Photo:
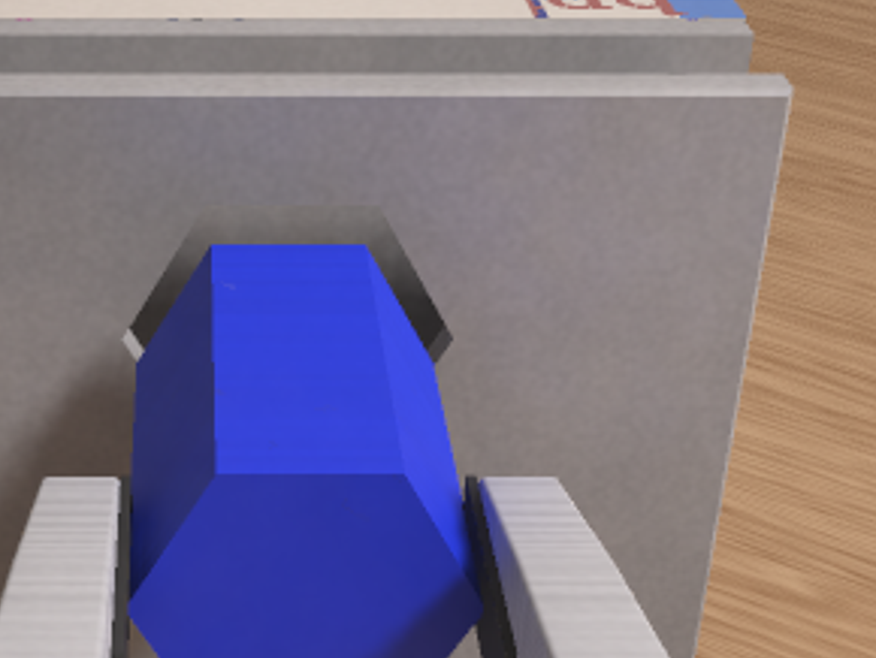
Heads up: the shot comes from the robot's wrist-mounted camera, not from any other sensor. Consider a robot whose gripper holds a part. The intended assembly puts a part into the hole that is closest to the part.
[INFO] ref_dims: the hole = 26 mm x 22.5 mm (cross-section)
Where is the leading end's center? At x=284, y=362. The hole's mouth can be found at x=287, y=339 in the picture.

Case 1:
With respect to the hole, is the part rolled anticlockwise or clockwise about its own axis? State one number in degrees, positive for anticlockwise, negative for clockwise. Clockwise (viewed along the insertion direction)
0.0
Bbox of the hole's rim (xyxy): [132, 204, 444, 463]
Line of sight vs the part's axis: 27.4 deg
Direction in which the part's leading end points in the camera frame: [0.00, -0.56, 0.83]
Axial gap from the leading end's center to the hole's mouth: 6 mm
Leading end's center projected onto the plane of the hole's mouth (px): x=281, y=326
